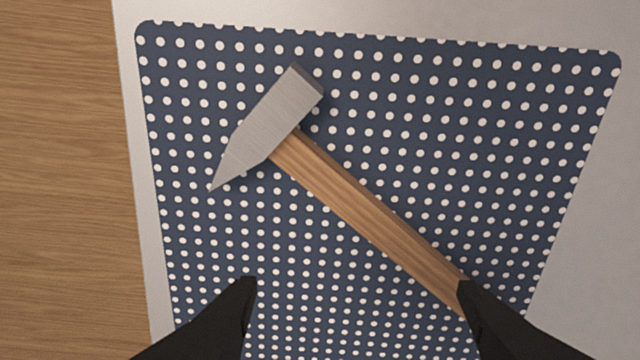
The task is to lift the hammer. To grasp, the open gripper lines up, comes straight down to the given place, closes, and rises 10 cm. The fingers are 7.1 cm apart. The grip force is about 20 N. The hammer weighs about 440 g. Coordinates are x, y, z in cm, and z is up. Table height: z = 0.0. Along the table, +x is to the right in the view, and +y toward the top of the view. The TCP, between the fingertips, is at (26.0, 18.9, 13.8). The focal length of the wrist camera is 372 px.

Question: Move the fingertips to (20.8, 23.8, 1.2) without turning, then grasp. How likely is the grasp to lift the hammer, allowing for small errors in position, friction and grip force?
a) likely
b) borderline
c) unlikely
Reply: c

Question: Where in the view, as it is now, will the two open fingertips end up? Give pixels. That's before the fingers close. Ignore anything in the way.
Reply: (204, 80) and (319, 80)

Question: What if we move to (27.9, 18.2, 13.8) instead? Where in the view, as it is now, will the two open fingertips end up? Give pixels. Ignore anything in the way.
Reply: (311, 300) and (507, 304)

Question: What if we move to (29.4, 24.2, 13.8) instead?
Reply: (360, 144) and (604, 146)

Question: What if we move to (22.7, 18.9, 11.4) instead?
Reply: (189, 243) and (358, 245)

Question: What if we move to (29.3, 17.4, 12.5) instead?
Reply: (347, 292) and (524, 296)

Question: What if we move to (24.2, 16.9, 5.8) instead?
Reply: (254, 216) and (377, 218)

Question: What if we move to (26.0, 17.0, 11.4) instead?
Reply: (271, 279) and (434, 282)

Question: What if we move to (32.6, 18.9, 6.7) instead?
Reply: (406, 195) and (543, 197)
